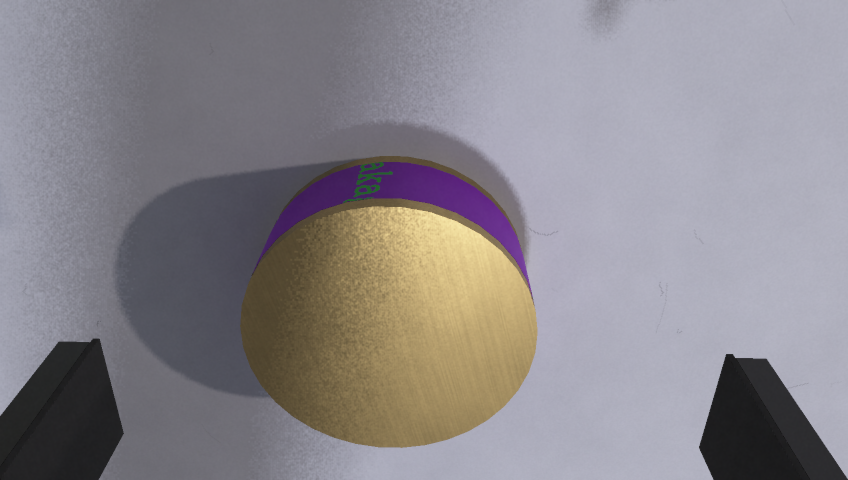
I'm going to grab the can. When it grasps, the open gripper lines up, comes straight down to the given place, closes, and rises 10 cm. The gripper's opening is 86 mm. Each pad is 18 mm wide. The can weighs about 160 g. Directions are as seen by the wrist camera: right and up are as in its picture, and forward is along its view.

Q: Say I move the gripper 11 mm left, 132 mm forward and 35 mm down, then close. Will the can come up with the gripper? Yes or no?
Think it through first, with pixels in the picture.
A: Open fingertips: [258, 407] and [513, 413]
Their height above the table: 19 mm
Way in: clear.
The fingers overlap it by 16 mm from their tips.
They meet a corner or a slope.
That's too steep for friction to hold.
Answer: No

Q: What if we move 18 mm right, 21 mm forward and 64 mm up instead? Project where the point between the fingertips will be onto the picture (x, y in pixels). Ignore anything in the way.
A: [517, 3]

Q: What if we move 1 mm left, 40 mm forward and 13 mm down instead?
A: [408, 412]

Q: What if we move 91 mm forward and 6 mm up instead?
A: [417, 297]

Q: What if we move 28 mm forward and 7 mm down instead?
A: [413, 396]
